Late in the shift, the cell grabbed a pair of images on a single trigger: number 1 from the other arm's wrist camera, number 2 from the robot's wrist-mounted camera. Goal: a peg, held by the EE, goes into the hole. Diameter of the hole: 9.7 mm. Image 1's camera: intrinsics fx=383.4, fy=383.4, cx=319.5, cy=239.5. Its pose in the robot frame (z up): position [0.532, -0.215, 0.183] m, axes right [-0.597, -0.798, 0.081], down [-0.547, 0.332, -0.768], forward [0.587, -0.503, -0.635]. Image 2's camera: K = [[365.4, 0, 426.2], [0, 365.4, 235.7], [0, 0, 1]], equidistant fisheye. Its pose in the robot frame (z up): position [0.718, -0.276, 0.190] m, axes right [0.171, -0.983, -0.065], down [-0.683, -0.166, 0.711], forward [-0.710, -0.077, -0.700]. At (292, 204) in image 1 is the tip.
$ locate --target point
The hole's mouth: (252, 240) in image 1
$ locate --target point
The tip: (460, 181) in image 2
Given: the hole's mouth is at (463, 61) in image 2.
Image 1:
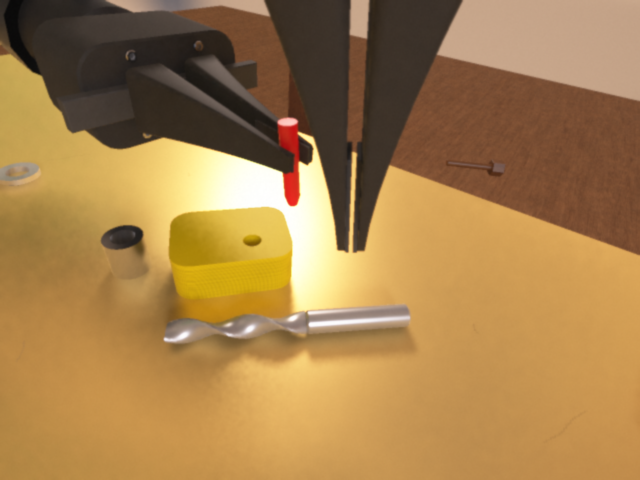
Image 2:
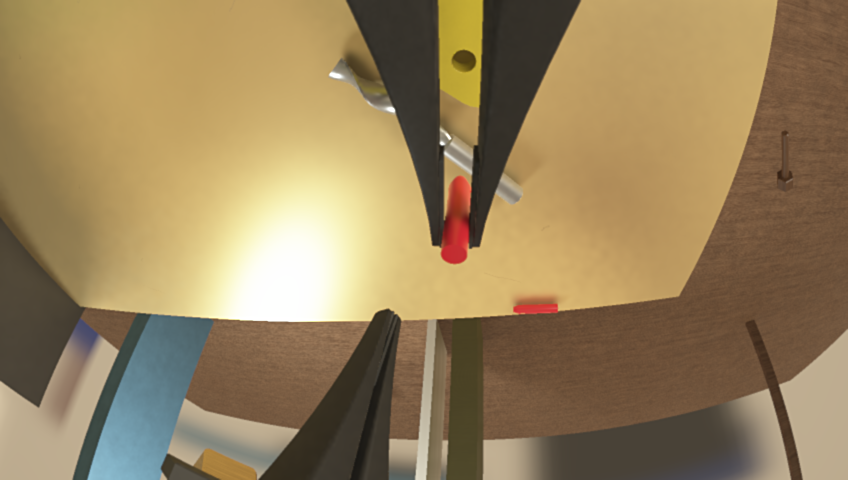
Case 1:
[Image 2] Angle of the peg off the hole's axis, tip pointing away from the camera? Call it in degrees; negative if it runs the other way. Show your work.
If it were straight, the peg would be seen about 37° from end-on
It's seen about 32° from end-on
Its back end leans 37 - 32 = 5° nearer to the camera, so its tip points further from the camera
Answer: +5
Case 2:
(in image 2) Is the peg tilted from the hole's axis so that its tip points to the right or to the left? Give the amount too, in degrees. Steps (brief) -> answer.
Tip at (460, 181)
30 mm back along its center line: (455, 238)
If it were straight, that would be at (460, 244)
The difference has a component of 4.6 px to the left
At about 3.54 px/mm, that's 4.6 / 3.54 = 1.3 mm
Its back end leans asin(1.3 / 30) = 2° that way, so its tip points to the right
Answer: right, 2°
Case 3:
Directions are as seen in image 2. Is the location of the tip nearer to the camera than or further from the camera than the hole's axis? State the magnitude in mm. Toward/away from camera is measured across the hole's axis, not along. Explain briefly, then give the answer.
Image 2: tip at (460, 181), hole at (463, 61)
Image 1: tip at (292, 204), hole at (252, 240)
Let g be the gap along the axis, d the offset away from image 2's camera, and s the offset to the right in image 2
s ≈ -3.0 mm
In image 2 it looks 40.6 mm out along the axis: 0.31 g + 0.95 d + 0.03 s = 40.6
In image 1 it looks 14.9 mm out along the axis: 0.77 g - 0.47 d + 0.43 s = 14.9
Solving: g = 39.3 mm, d = 30.0 mm
Answer: further, 30.0 mm
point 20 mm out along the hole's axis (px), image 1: (250, 209)
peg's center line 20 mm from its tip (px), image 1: (290, 162)
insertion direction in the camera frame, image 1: [-0.08, 0.77, 0.63]
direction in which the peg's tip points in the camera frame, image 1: [0.01, 0.78, 0.62]
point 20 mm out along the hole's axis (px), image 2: (465, 78)
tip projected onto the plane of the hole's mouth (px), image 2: (459, 126)
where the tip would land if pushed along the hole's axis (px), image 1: (290, 269)
